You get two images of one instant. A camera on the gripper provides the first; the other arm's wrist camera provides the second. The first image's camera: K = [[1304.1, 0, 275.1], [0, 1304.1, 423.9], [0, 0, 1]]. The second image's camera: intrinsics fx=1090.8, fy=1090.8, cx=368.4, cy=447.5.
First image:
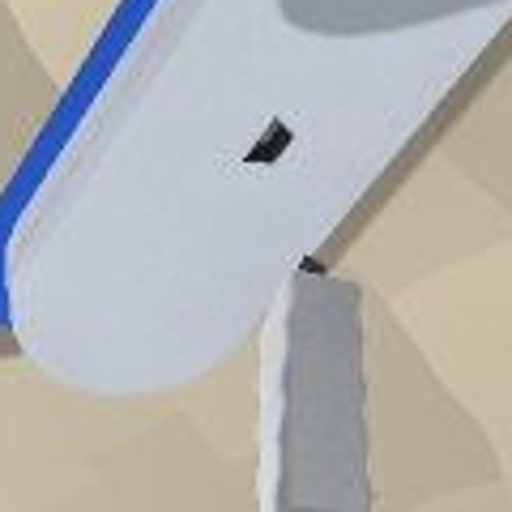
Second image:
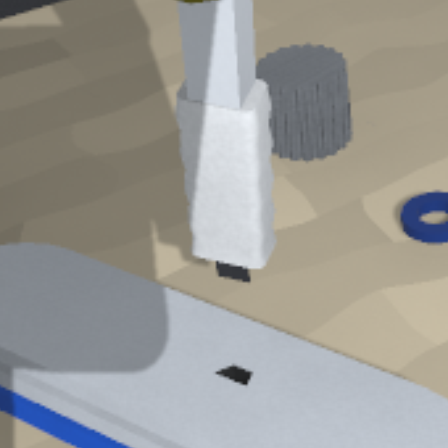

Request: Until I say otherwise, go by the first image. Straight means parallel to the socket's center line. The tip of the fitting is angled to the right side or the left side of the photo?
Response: It is angled to the right side.
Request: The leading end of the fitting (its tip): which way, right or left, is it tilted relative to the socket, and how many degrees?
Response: Right, 12.7°
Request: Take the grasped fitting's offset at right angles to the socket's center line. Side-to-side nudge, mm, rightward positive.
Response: 0.7 mm
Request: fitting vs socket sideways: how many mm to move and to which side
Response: 0.7 mm, right
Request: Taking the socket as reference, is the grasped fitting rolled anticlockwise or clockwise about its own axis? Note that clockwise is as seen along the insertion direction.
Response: Anticlockwise
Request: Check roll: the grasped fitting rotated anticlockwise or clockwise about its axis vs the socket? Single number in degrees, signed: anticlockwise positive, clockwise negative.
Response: 18.6
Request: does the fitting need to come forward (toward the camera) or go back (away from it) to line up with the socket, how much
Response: forward, 1.1 mm
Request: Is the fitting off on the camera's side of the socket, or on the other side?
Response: the other side
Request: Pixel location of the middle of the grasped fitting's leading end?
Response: (308, 273)
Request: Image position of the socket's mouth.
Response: (271, 144)
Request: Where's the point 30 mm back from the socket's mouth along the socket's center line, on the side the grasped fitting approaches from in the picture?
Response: (350, 368)
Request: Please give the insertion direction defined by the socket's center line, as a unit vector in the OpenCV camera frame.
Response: [-0.22, -0.75, 0.63]
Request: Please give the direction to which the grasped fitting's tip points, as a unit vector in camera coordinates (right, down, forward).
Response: [0.00, -0.79, 0.62]
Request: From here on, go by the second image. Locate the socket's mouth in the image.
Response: (236, 373)
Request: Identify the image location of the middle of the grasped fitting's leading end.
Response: (236, 274)
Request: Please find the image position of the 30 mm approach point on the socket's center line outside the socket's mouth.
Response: (218, 183)
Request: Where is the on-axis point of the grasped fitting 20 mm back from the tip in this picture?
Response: (227, 152)
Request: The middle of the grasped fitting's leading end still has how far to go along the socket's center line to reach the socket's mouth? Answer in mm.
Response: 16.9 mm
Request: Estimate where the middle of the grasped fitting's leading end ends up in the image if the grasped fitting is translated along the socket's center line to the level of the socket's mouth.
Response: (245, 375)
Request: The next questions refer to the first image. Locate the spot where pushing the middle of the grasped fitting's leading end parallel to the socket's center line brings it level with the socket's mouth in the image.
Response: (267, 155)
